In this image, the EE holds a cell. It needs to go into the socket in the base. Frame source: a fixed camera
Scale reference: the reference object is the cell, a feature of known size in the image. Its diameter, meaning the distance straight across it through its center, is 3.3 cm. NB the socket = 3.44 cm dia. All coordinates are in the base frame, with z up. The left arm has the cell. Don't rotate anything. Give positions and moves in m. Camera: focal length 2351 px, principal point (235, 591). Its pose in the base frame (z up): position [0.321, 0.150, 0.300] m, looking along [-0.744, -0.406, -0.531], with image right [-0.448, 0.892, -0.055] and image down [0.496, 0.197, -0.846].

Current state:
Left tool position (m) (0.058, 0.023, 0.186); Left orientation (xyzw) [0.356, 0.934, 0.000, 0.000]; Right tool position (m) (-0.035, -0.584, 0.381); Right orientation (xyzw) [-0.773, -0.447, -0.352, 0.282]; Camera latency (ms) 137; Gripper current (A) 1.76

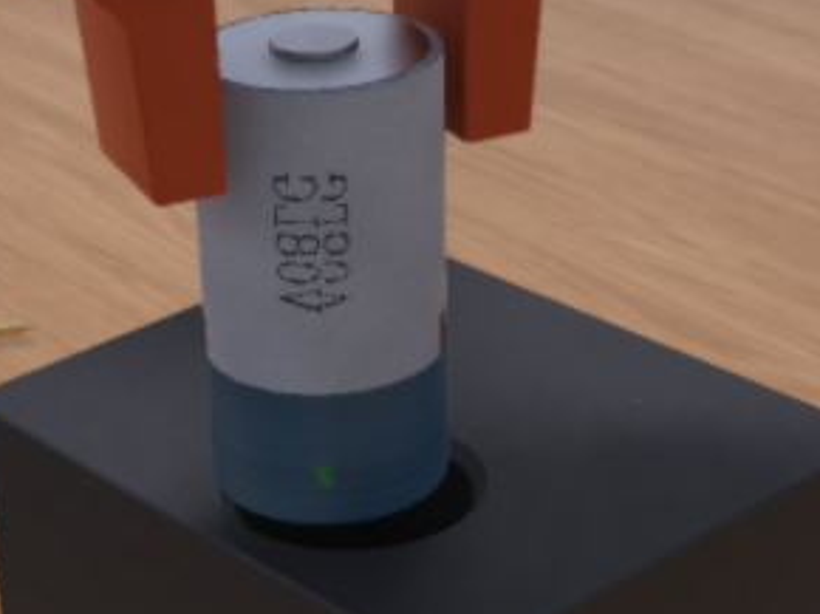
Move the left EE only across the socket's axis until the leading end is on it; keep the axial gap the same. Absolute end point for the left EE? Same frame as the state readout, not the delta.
(0.054, 0.025, 0.186)
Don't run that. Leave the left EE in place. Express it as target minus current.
(0.000, 0.000, 0.000)
